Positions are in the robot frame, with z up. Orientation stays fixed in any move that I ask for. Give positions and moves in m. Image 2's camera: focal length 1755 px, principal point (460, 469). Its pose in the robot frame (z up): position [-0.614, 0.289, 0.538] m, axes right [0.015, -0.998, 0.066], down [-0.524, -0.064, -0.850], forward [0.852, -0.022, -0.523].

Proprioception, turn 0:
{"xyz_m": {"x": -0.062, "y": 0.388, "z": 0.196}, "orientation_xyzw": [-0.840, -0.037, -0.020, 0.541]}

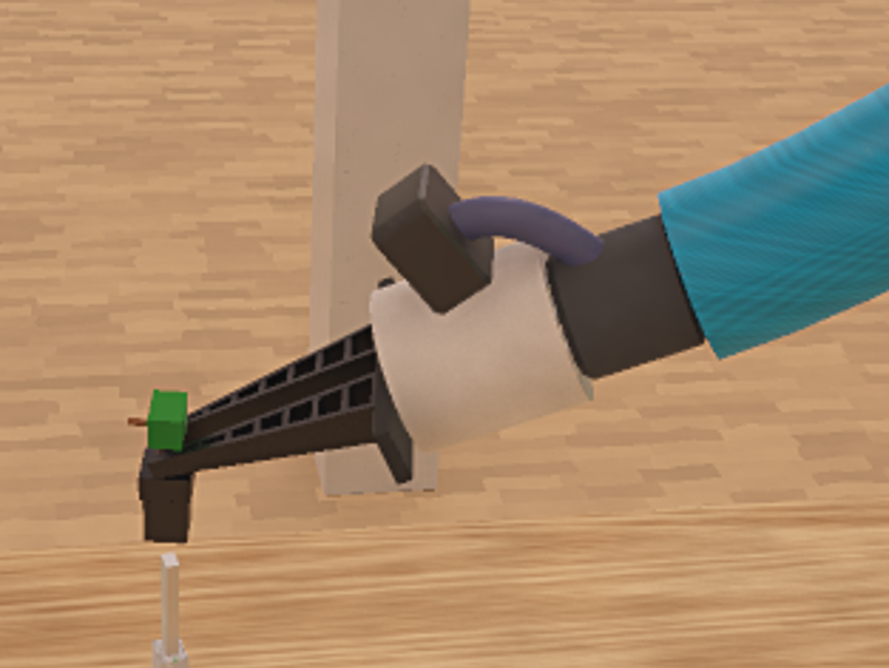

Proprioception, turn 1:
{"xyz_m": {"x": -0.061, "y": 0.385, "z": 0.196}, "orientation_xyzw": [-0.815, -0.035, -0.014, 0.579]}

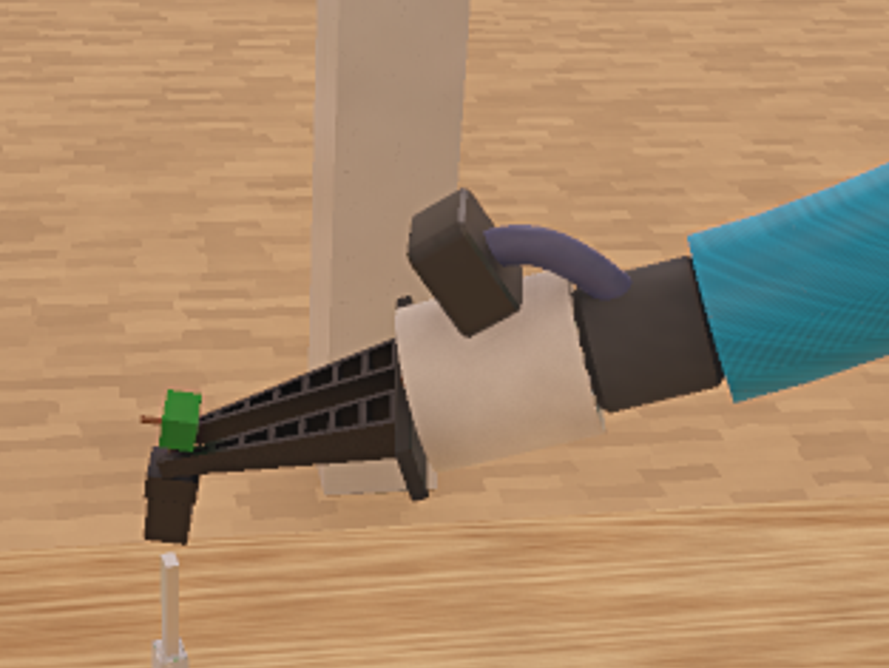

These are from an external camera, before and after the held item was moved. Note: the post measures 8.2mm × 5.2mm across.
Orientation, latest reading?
[-0.815, -0.035, -0.014, 0.579]

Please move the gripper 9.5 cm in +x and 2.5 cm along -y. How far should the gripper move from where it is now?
{"x": 0.095, "y": -0.025, "z": 0.000}
